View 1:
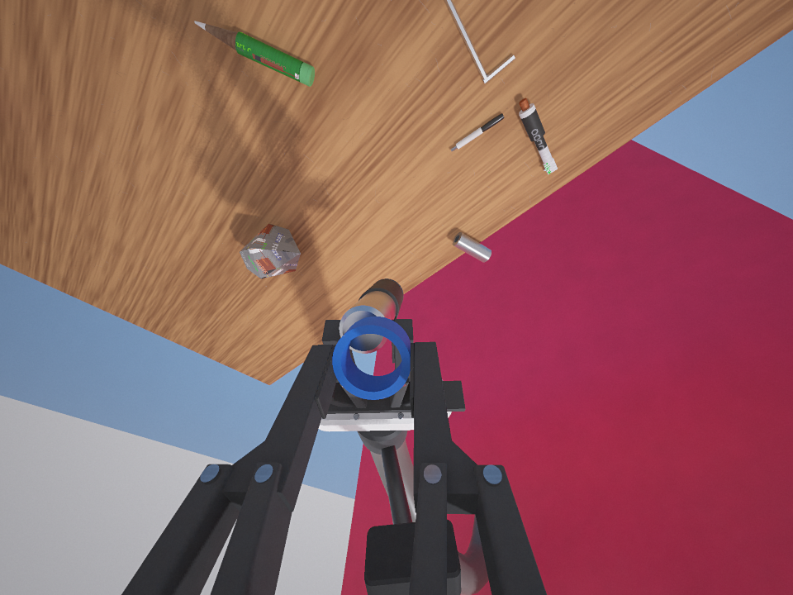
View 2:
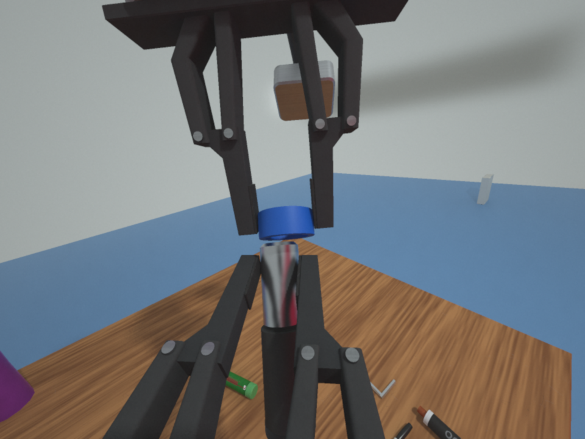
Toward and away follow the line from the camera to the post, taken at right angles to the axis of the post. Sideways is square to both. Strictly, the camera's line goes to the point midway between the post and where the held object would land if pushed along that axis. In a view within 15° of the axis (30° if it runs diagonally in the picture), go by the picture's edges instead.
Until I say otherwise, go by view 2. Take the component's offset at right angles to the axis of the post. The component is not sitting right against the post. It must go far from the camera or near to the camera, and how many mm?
Far from the camera, by 9 mm.
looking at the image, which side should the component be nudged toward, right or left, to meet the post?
left
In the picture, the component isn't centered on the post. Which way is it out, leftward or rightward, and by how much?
Rightward, 5 mm
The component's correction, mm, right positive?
-5 mm
